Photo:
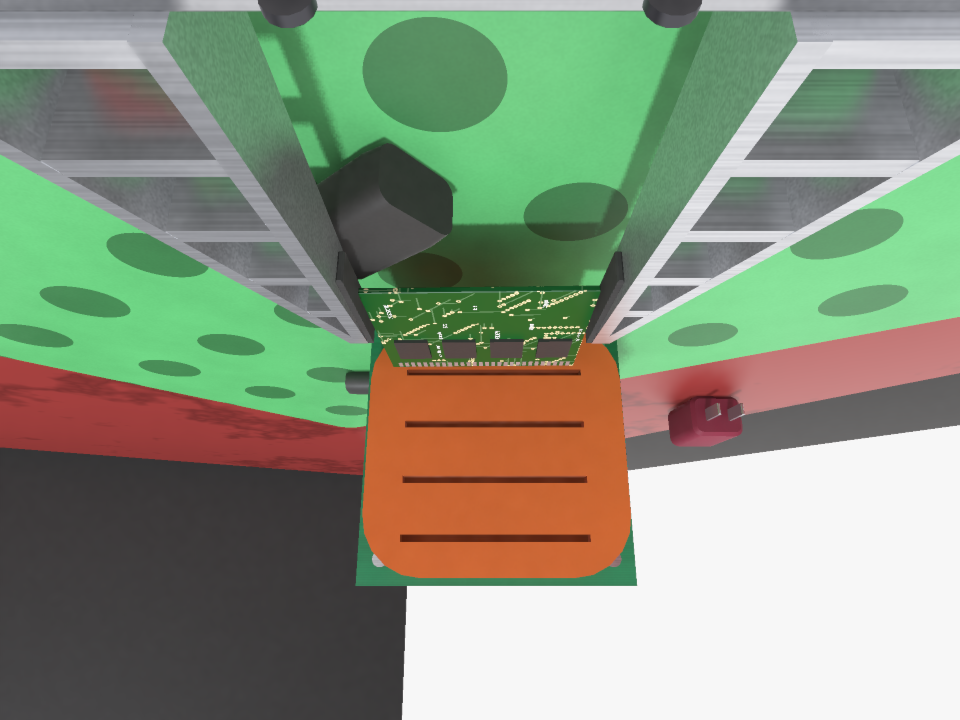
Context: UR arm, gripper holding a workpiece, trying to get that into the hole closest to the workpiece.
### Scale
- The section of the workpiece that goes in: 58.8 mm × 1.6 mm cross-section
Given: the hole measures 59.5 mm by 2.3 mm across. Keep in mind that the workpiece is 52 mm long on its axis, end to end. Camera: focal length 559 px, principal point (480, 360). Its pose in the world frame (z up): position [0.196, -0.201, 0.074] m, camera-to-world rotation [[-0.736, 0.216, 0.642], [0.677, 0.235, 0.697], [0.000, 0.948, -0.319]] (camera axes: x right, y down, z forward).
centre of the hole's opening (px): (493, 372)
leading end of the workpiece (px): (482, 364)
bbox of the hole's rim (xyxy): [407, 368, 580, 375]
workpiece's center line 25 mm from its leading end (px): (481, 333)
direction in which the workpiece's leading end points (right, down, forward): [0.02, 0.36, 0.93]
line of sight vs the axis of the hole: 17 degrees
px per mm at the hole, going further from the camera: 2.8
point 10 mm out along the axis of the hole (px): (494, 362)
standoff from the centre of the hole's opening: 8.4 mm
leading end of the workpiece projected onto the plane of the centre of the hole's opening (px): (482, 371)
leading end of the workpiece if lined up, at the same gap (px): (494, 364)
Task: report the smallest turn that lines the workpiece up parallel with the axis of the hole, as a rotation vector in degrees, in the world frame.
[-2, 2, -1]
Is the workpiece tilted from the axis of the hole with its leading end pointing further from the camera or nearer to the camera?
nearer
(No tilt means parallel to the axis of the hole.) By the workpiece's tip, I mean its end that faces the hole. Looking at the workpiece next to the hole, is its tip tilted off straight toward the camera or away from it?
Its tip is tilted off toward the camera.
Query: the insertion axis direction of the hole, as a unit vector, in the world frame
[0.68, 0.74, 0.00]
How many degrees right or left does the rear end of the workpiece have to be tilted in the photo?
2° right.
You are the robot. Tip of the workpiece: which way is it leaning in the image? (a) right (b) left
a
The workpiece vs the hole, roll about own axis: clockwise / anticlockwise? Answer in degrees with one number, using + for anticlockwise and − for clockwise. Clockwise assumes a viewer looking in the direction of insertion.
0
